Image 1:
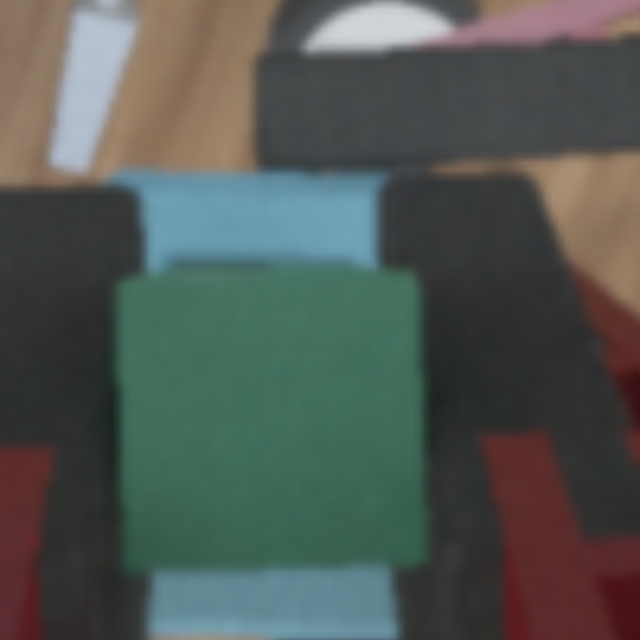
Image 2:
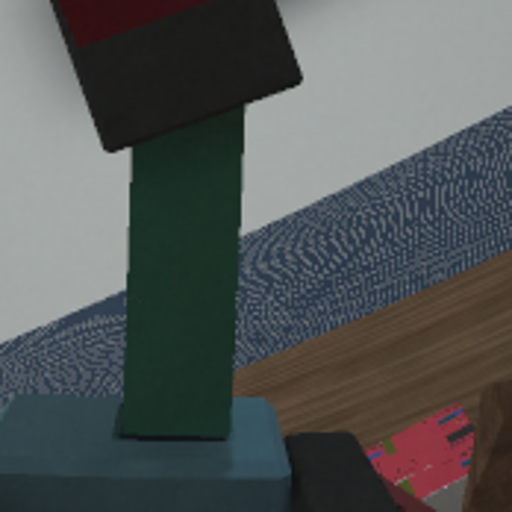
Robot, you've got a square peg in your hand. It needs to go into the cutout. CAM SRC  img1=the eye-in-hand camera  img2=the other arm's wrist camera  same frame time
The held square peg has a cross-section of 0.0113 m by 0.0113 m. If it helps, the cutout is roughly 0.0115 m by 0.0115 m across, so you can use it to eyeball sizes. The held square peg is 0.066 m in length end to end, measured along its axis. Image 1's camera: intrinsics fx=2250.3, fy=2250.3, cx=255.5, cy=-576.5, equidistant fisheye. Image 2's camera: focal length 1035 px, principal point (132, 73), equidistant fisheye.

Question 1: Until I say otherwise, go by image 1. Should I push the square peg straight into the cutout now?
Not yet. Roll the square peg 3 deg clockwise, as seen from its back end. Then slide it straight in.
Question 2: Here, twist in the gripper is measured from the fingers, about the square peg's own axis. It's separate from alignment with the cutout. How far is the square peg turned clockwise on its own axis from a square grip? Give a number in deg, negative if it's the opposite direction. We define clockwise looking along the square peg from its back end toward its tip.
0
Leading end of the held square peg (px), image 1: (256, 347)
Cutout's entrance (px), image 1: (256, 348)
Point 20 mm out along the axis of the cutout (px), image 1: (256, 374)
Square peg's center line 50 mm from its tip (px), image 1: (266, 398)
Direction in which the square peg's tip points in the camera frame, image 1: [-0.01, 0.36, 0.93]
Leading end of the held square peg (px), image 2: (174, 418)
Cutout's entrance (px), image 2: (173, 421)
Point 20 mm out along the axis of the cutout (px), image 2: (175, 243)
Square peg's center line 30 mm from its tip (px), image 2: (185, 146)
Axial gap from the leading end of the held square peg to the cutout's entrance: 0.4 mm
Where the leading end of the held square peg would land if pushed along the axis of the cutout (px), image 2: (174, 421)
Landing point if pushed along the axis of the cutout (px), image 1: (256, 347)
